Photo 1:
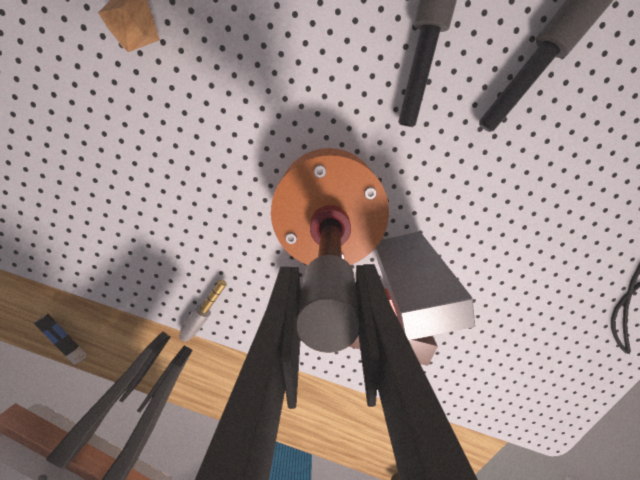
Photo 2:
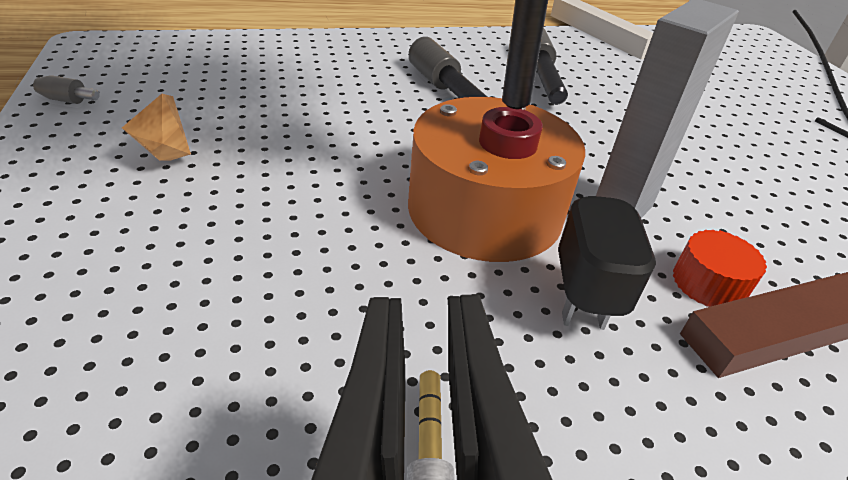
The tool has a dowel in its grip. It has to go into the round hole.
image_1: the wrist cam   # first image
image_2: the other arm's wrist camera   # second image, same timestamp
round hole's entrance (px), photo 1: (330, 229)
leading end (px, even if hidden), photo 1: (330, 233)
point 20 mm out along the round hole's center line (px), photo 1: (331, 243)
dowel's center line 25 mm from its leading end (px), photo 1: (330, 251)
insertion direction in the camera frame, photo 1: [0.00, -0.36, 0.93]
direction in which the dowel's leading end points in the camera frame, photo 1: [0.04, -0.33, 0.94]
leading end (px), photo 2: (515, 104)
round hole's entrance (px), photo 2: (512, 120)
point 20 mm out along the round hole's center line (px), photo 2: (523, 70)
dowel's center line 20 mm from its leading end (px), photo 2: (523, 51)
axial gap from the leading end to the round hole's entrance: 6.8 mm
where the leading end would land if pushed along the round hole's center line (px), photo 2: (512, 120)
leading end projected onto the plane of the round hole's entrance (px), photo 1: (330, 229)
